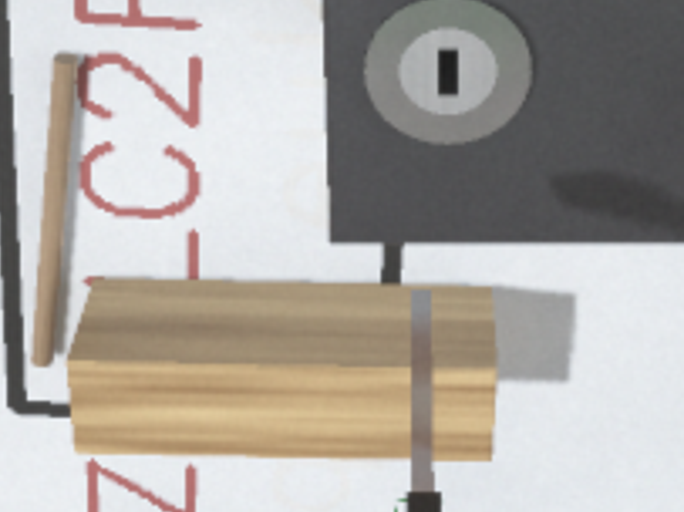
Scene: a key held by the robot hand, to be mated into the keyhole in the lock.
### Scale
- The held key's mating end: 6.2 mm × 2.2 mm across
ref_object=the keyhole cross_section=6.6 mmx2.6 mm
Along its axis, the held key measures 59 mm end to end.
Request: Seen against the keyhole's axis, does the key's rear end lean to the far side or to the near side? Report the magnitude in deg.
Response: 7° to the far side
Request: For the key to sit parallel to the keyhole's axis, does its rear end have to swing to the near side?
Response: yes
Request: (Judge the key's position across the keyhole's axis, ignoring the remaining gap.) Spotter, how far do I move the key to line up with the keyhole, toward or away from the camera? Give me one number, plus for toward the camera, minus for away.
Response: +15.3 mm
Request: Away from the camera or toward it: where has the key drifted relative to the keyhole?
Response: Away from it
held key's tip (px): (421, 295)
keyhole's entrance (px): (448, 71)
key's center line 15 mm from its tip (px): (422, 395)
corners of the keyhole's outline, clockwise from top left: (437, 48), (458, 48), (458, 95), (437, 95)
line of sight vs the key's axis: 43°
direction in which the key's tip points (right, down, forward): [-0.01, -0.52, 0.86]
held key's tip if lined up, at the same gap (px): (451, 180)
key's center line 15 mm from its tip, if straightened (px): (421, 382)
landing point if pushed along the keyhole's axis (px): (421, 177)
